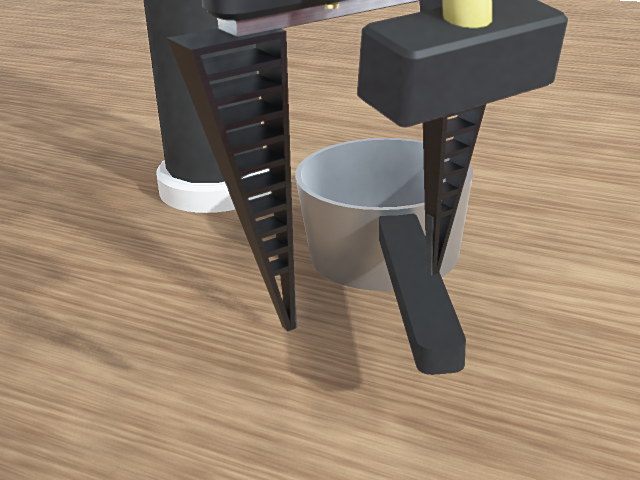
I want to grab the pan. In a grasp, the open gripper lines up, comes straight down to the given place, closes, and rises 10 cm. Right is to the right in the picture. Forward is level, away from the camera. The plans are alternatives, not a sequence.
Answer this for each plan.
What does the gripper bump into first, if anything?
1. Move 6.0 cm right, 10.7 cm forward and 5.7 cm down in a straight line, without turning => The pan
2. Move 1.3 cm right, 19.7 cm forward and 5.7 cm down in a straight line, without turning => The pan
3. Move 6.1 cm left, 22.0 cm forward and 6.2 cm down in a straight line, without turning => The pan
